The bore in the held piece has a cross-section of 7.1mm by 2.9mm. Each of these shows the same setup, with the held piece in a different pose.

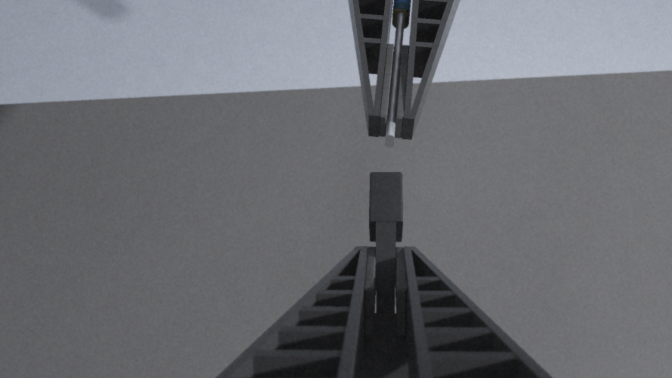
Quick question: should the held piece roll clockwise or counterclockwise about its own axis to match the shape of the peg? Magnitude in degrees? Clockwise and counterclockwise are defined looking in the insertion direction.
Clockwise, 2°

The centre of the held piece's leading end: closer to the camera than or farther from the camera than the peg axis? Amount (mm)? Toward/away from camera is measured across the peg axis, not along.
Farther, 4.2 mm

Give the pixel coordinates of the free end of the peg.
(389, 141)

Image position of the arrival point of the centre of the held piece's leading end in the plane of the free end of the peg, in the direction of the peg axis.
(389, 148)

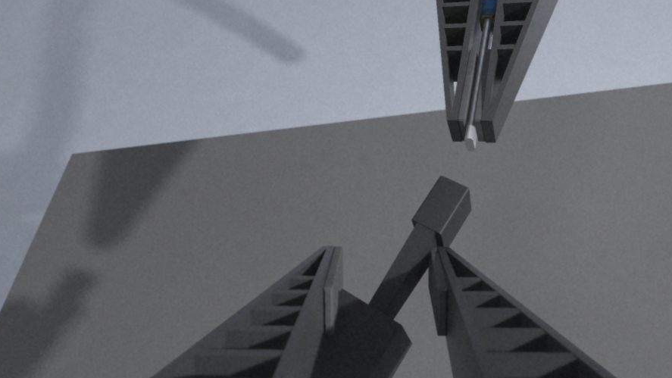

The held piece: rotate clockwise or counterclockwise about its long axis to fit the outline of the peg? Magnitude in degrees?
Counterclockwise, 5°

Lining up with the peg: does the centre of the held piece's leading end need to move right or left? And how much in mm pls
Right, 1.4 mm

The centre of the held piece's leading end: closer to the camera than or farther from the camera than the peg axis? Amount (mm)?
Farther, 0.1 mm

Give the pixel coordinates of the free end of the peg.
(469, 144)

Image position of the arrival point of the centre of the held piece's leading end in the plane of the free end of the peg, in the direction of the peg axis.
(464, 144)

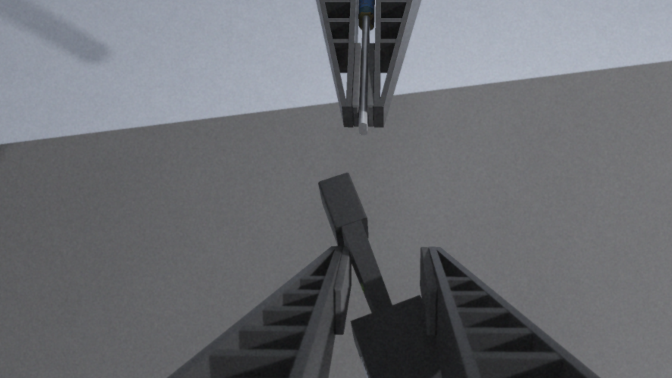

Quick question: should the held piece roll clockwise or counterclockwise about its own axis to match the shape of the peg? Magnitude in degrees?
0°

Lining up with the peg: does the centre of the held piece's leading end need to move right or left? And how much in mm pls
Right, 7.4 mm

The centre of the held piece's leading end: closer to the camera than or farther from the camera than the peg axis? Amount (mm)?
Closer, 4.7 mm

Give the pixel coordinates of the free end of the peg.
(362, 129)

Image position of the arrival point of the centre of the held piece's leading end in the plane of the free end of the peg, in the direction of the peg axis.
(339, 118)

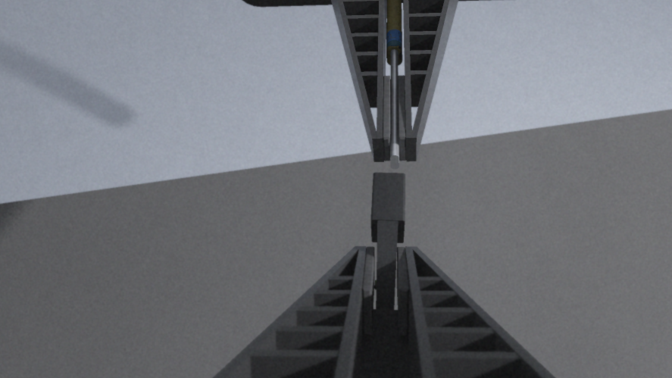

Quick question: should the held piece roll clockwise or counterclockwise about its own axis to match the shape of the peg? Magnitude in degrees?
Counterclockwise, 2°

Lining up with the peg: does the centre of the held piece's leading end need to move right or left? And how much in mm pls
Right, 1.6 mm

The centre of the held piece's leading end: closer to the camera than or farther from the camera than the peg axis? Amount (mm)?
Closer, 1.1 mm

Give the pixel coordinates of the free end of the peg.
(394, 162)

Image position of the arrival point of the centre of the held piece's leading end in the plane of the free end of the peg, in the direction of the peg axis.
(389, 160)
